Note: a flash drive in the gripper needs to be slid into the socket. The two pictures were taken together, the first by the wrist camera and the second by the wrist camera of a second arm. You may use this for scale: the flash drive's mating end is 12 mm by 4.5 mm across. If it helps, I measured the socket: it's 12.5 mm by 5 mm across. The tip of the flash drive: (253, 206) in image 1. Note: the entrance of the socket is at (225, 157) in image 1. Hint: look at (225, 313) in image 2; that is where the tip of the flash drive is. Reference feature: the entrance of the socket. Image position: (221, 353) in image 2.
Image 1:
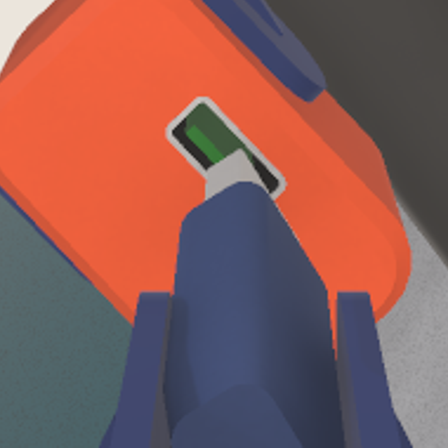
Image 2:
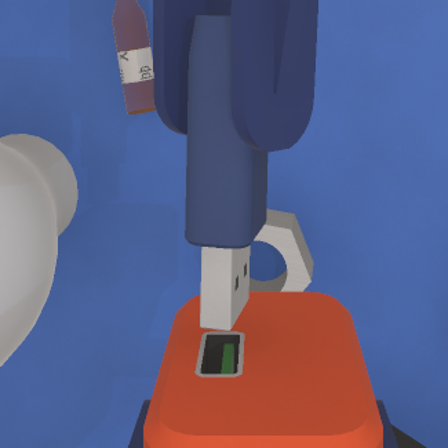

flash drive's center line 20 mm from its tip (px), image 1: (254, 305)
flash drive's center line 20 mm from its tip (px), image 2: (228, 178)
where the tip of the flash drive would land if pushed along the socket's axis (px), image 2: (225, 338)
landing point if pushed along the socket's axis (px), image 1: (252, 191)
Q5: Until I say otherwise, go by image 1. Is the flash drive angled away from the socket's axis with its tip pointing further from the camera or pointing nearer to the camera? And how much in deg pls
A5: 1 degree nearer
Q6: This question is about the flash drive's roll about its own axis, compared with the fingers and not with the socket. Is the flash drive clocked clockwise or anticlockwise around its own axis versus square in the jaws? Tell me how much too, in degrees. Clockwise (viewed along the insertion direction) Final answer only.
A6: 32 degrees anticlockwise
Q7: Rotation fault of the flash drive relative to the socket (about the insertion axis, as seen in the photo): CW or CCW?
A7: CW
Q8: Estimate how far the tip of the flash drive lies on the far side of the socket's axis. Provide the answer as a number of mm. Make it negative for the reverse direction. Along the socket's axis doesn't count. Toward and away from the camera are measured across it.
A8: 3.7
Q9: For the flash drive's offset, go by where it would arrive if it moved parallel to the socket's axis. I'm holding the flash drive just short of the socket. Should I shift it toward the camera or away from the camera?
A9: I should shift it toward the camera.
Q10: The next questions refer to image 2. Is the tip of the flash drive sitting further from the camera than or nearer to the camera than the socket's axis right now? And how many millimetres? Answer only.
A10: 4.6 mm further
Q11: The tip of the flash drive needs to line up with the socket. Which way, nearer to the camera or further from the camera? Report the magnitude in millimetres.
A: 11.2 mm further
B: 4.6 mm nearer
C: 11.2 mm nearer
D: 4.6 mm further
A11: B
